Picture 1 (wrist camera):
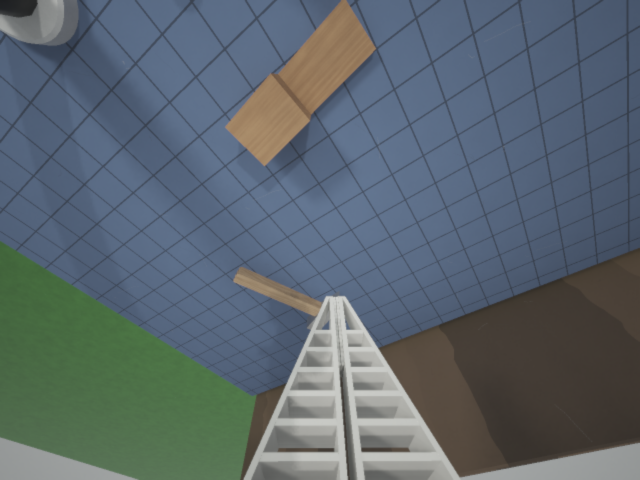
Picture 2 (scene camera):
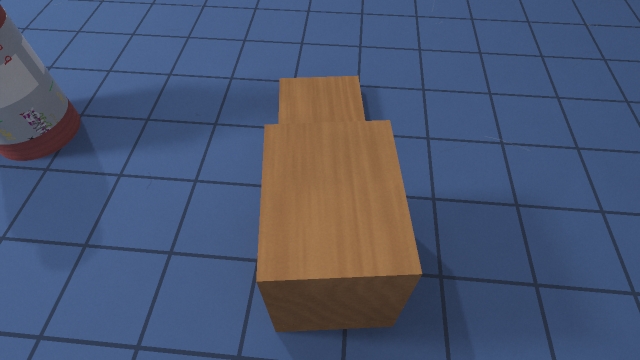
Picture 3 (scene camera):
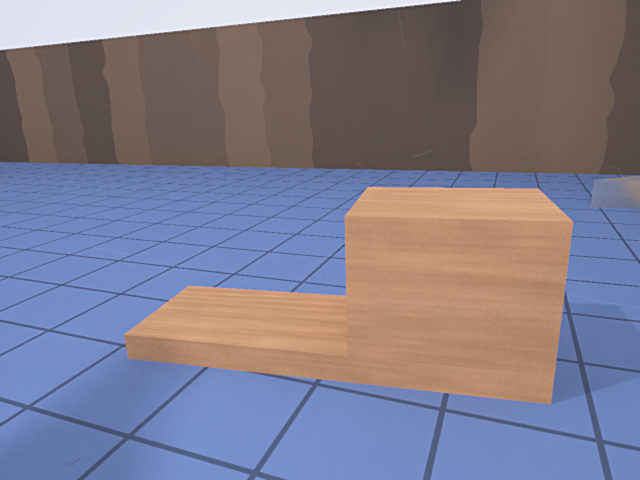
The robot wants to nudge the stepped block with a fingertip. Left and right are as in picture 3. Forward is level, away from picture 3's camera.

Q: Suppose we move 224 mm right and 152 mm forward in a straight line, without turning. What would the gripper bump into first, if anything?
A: Nothing
